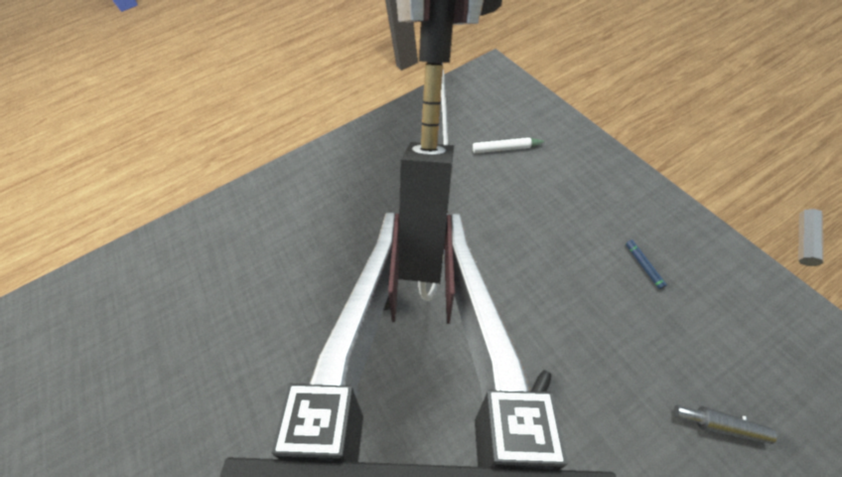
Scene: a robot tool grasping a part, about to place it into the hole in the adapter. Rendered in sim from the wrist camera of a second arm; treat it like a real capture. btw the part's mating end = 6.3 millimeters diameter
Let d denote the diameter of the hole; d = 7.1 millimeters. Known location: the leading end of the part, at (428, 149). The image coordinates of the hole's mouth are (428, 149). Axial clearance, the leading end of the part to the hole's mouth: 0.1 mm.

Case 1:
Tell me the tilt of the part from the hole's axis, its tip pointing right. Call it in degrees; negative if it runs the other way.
0
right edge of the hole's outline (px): (438, 149)
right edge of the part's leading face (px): (434, 149)
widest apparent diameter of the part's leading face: 11 px
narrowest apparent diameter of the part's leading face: 3 px
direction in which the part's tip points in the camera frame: [-0.04, 0.87, 0.49]
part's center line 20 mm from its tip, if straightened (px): (432, 93)
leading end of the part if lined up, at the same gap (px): (428, 149)
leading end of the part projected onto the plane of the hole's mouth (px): (428, 149)
